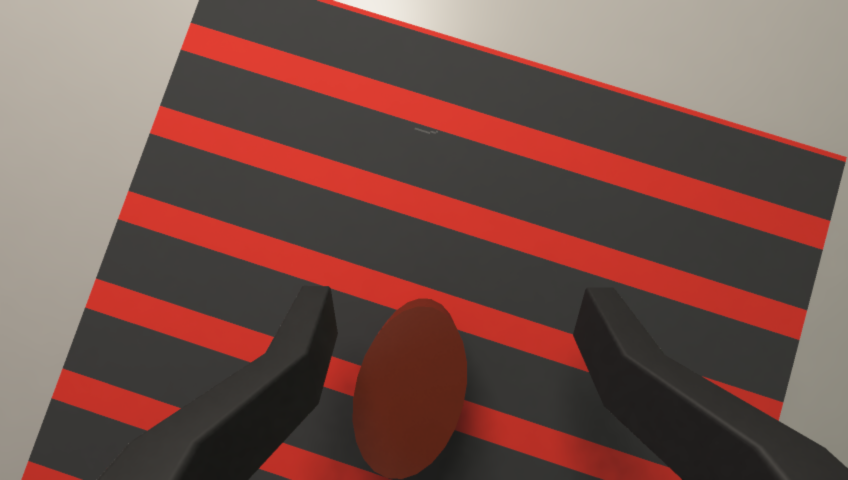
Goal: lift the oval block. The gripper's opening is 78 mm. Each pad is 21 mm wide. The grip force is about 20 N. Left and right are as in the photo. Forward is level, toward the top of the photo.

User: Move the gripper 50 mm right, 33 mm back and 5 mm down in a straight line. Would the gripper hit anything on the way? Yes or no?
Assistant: Yes
